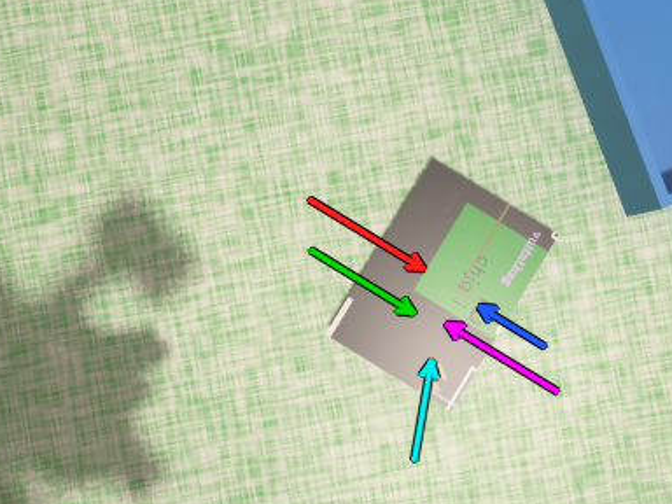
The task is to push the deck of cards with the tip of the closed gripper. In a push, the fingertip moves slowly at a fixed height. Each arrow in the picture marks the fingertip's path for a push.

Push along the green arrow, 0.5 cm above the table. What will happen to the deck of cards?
It slides, and turns counterclockwise by about 25° (seen from above).

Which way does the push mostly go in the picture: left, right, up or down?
right

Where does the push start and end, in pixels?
From (311, 250) to (413, 312)
